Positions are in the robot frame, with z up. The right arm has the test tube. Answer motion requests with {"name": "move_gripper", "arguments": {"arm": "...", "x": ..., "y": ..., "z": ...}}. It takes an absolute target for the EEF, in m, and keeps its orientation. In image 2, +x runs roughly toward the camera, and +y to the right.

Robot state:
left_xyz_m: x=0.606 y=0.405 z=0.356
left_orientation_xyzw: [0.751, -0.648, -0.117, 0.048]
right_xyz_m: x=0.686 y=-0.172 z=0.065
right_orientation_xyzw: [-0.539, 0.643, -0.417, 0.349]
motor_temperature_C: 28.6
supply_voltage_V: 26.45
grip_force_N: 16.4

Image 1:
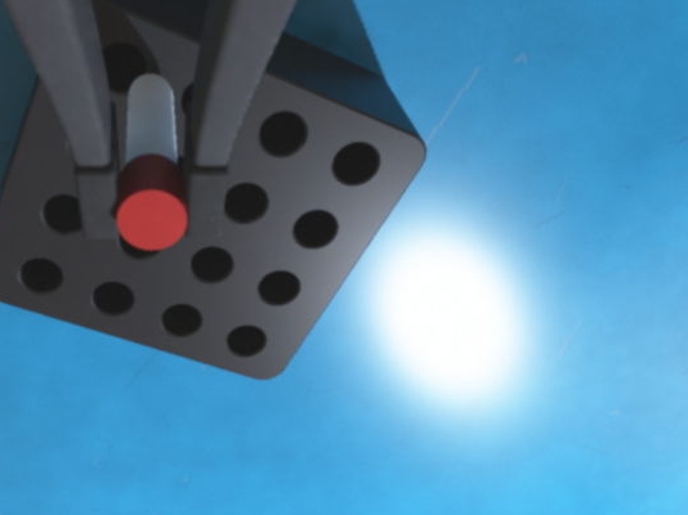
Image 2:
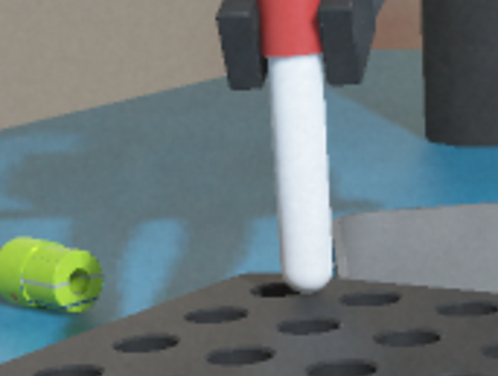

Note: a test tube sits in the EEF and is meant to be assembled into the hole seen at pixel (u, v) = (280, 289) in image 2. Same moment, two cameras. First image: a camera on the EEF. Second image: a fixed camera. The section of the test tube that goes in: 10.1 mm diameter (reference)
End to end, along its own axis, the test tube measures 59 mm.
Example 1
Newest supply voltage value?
26.45 V
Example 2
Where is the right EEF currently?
x=0.686 y=-0.172 z=0.065
